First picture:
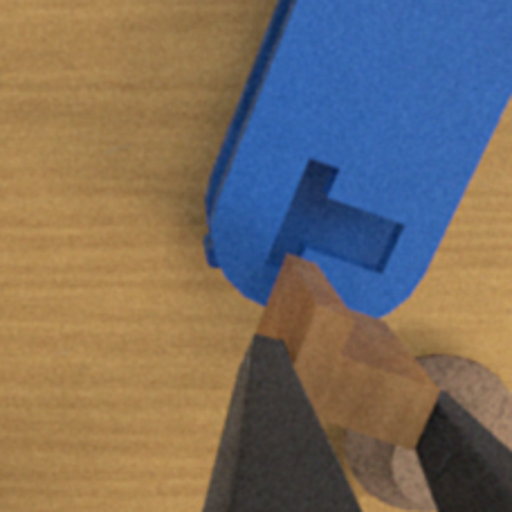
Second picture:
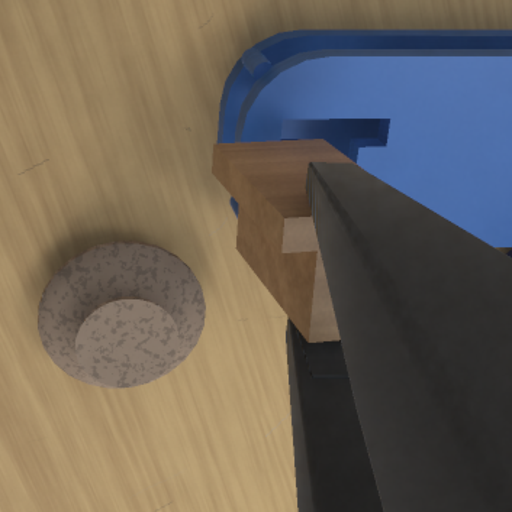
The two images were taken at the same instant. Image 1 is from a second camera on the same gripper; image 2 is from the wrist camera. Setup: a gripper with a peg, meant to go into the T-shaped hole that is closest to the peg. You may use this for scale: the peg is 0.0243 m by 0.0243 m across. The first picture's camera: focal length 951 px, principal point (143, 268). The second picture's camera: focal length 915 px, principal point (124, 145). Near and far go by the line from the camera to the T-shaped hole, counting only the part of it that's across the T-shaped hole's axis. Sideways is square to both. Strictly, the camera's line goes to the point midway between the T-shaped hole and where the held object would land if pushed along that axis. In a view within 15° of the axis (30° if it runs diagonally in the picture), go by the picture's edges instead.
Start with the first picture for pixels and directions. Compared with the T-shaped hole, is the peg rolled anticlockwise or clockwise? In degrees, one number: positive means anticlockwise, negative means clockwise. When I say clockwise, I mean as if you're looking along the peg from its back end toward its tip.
0

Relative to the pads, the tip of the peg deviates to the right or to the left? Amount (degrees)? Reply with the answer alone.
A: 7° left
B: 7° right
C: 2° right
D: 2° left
B

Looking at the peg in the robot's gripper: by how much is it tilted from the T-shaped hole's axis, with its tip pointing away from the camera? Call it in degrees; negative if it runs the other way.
6

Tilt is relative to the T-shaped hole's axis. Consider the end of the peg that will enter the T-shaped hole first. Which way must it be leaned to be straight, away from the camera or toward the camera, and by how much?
Toward the camera, 6°

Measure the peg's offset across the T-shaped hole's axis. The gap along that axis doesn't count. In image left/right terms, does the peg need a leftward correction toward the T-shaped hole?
No

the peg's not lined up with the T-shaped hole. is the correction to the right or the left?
to the right

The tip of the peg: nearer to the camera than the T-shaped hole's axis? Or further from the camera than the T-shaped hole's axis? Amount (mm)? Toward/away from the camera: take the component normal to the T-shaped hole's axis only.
further, 12.3 mm
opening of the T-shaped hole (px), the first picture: (340, 231)
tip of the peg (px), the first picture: (320, 327)
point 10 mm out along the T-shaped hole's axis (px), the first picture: (350, 246)
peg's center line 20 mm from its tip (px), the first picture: (337, 358)
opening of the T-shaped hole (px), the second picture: (330, 169)
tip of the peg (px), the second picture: (264, 195)
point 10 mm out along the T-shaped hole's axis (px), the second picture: (345, 188)
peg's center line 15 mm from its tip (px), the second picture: (291, 222)
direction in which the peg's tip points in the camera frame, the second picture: [-0.21, -0.31, 0.93]
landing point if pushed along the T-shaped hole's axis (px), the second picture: (252, 174)
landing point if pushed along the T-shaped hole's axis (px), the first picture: (311, 307)
